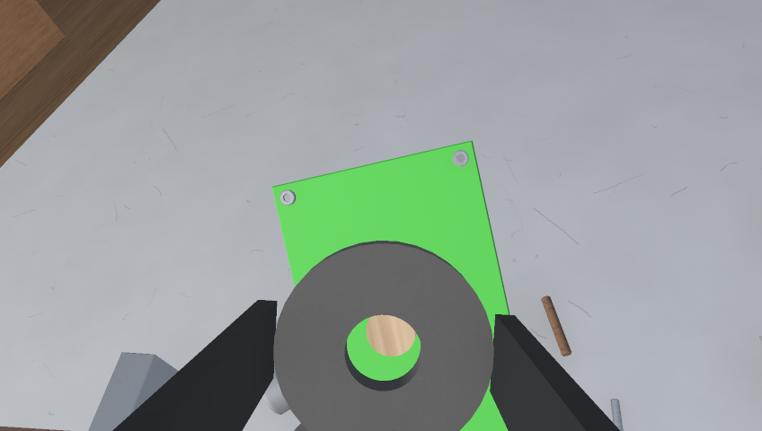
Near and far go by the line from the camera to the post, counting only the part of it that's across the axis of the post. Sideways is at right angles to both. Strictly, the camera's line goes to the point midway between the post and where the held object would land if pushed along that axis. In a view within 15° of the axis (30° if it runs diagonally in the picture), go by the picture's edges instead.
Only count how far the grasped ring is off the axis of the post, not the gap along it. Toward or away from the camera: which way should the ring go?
Away from the camera
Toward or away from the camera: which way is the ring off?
Toward the camera
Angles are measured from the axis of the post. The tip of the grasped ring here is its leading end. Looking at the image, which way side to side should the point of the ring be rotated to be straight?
Right
